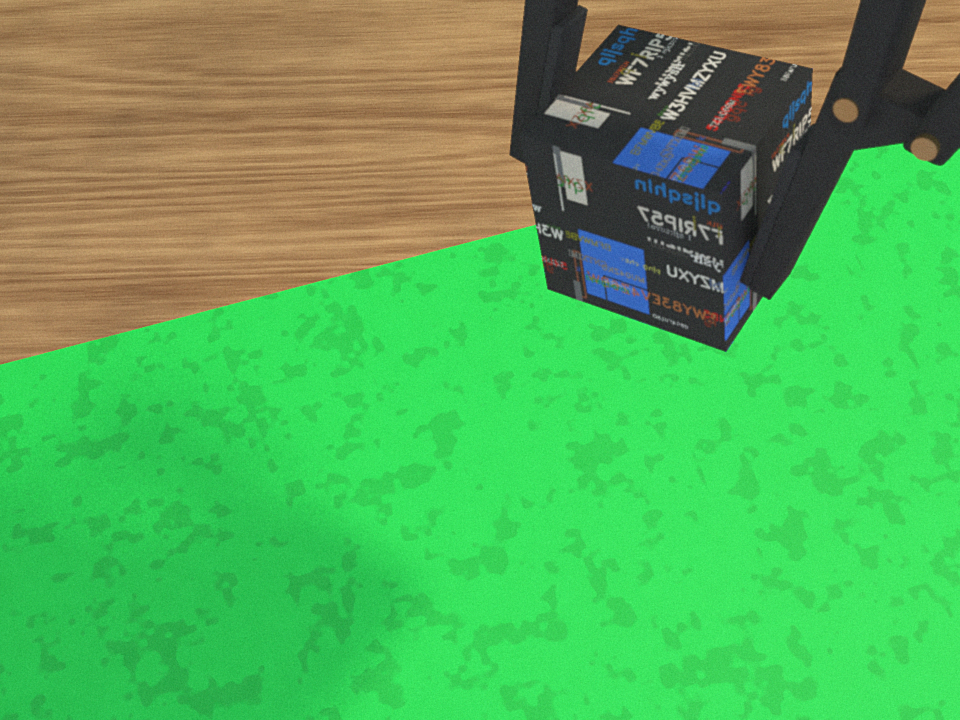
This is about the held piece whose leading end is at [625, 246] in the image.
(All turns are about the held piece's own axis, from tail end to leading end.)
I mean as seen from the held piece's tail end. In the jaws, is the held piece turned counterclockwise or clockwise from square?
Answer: Clockwise
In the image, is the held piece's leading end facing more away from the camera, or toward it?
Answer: Toward
